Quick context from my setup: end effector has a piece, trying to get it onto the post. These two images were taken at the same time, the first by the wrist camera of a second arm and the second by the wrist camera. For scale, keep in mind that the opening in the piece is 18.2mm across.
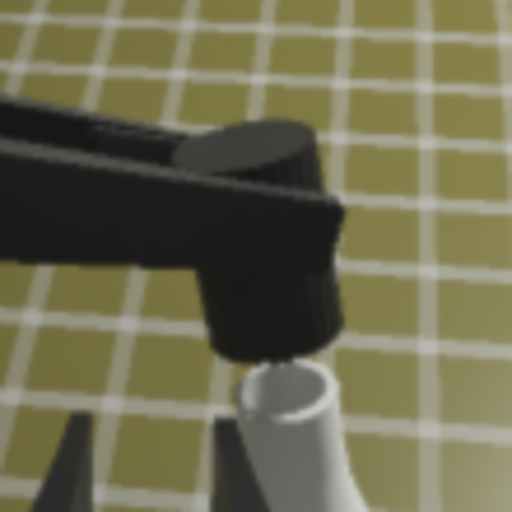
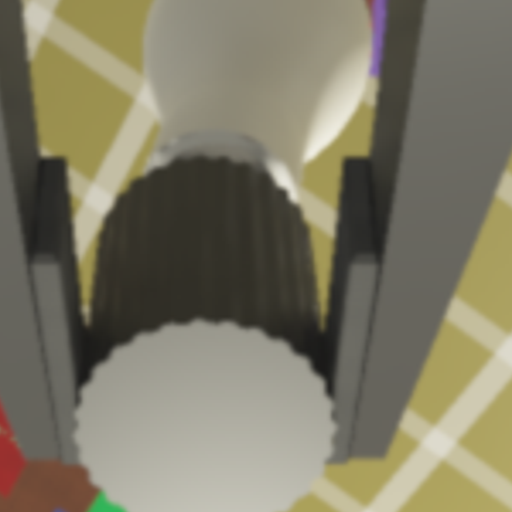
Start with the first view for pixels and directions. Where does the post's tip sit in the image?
x=284, y=388
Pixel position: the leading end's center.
x=276, y=331
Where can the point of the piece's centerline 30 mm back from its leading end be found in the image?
x=244, y=154
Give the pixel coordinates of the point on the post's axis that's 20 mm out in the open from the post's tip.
x=269, y=286
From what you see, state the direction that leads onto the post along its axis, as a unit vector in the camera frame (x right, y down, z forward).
[0.16, 0.82, 0.55]
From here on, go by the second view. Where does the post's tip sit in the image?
x=217, y=203
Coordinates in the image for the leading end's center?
x=204, y=252
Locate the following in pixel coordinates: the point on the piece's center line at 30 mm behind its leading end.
x=204, y=421
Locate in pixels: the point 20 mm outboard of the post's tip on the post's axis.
x=194, y=293
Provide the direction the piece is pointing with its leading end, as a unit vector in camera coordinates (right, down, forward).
[0.00, -0.54, 0.84]
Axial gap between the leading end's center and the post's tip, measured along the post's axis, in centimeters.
1.14 cm
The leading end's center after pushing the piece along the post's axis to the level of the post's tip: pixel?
x=217, y=203
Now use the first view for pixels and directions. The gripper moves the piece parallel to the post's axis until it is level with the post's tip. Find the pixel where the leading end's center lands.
x=284, y=388
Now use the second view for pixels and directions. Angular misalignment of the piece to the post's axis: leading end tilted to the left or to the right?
Left
